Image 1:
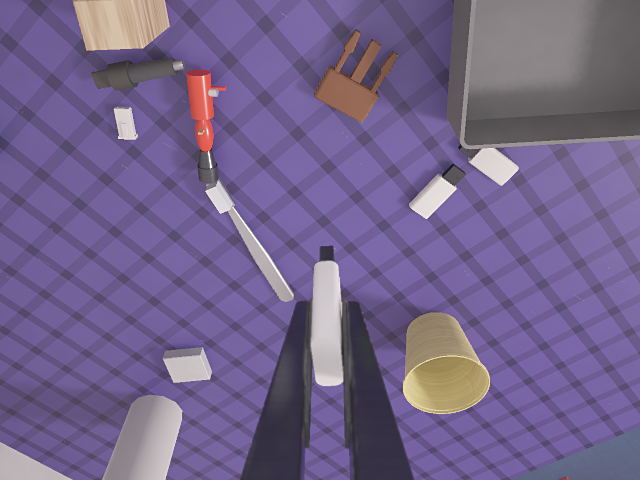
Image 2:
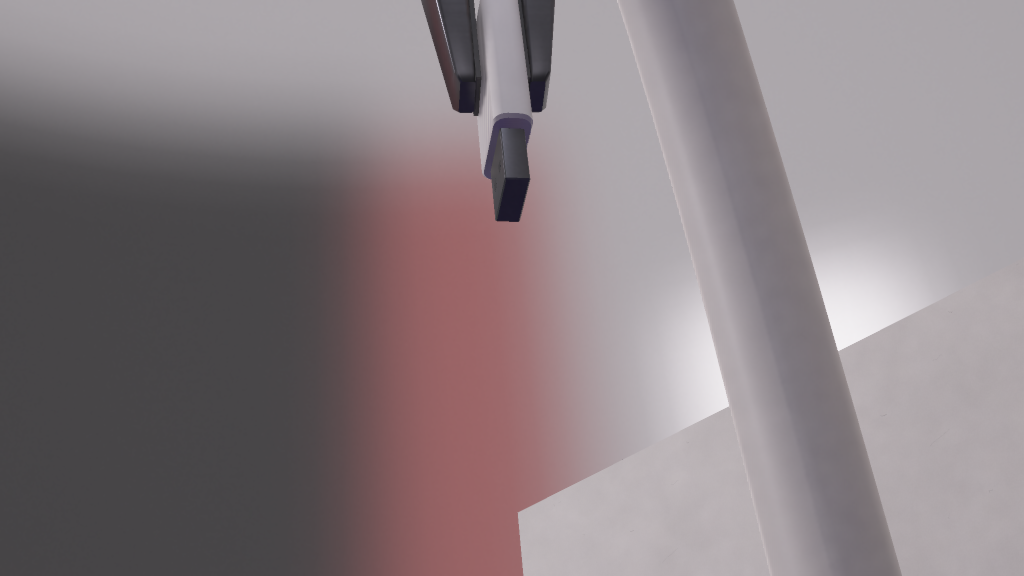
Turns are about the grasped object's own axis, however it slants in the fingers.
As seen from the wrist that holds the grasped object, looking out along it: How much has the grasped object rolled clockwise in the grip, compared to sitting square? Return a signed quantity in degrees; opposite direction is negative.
-5
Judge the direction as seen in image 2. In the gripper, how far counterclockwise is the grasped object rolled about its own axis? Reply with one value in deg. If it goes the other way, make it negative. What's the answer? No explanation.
-5
